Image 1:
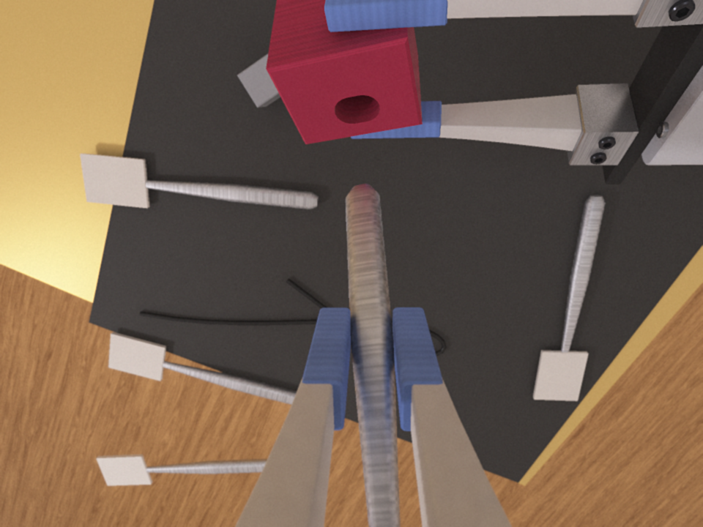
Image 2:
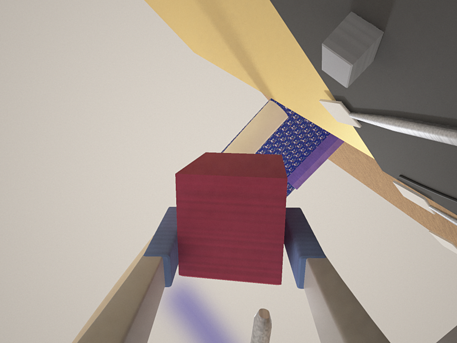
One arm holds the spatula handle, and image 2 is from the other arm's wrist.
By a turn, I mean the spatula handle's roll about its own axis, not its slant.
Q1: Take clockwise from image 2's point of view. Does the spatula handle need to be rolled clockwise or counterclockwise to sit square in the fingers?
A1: Counterclockwise
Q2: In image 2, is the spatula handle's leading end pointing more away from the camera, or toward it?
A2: Toward
